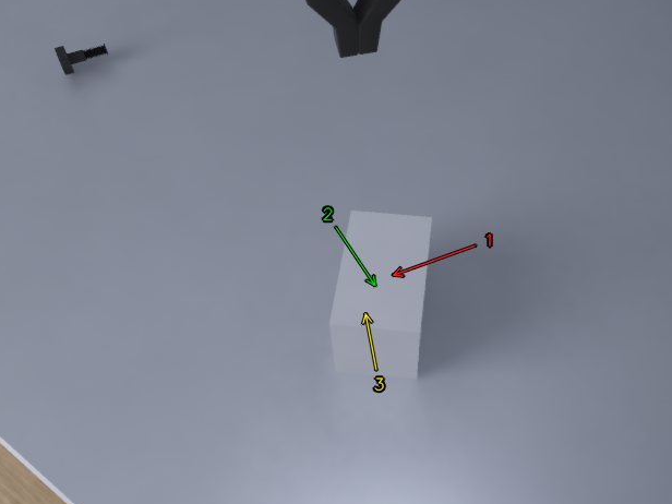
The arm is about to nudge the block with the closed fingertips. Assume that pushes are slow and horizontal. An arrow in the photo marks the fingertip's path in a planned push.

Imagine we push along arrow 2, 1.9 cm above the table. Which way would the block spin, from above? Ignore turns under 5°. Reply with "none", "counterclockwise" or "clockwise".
clockwise
